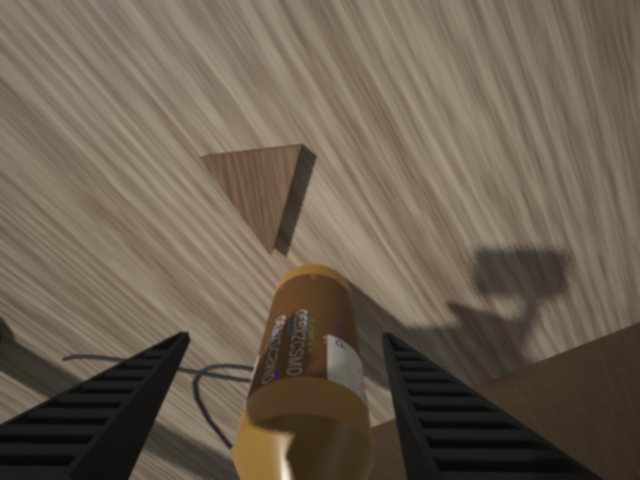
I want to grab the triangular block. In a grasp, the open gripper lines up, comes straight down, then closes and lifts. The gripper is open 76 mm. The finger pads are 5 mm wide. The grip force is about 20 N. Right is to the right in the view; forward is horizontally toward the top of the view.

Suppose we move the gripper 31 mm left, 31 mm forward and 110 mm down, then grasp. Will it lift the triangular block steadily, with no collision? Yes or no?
Yes

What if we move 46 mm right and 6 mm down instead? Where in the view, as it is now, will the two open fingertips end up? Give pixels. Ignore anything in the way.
(306, 326) and (491, 327)

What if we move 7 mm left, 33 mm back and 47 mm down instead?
(222, 321) and (350, 321)
